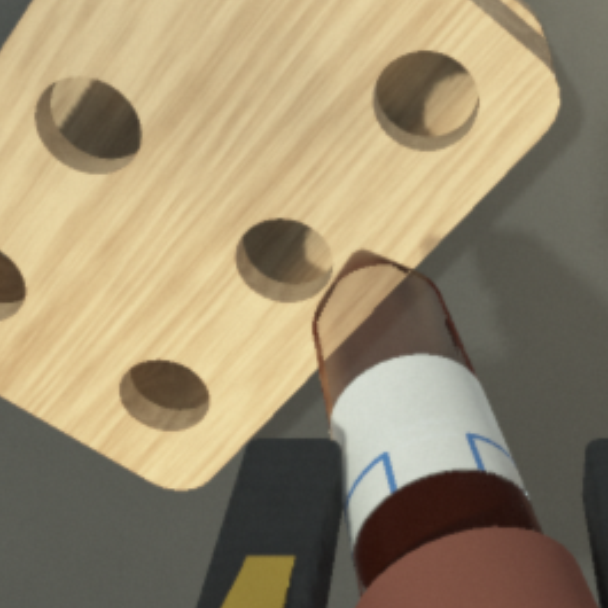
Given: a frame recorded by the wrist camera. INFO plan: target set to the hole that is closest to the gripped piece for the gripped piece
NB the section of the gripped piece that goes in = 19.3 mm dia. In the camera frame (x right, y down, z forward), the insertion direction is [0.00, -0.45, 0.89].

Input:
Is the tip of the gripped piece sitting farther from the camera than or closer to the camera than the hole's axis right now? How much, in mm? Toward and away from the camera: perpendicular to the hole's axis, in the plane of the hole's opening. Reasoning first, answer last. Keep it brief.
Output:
Tip at (362, 262), hole at (425, 102)
Gap along the axis ≈ 39.1 mm
Pushed straight in, it lands at (381, 162)
Its miss has a component of 66.0 px farther from the camera
Scale that way ≈ 4.78 px/mm
Offset = 66.0 / 4.78 = 13.8 mm
So: farther, 13.8 mm
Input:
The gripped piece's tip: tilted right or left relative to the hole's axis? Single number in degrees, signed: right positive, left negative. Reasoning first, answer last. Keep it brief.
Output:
Tip at (362, 262)
50 mm back along its center line: (429, 486)
If it were straight, that would be at (316, 494)
The difference has a component of 110.6 px right
At about 9.09 px/mm, that's 110.6 / 9.09 = 12.2 mm
Its rear end leans asin(12.2 / 50) = 14° that way, so its tip points left
So: -14
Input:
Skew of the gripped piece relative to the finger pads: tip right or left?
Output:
left
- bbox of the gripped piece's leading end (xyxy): [346, 249, 377, 275]
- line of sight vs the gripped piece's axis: 31 degrees
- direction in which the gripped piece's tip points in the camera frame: [-0.25, -0.44, 0.86]
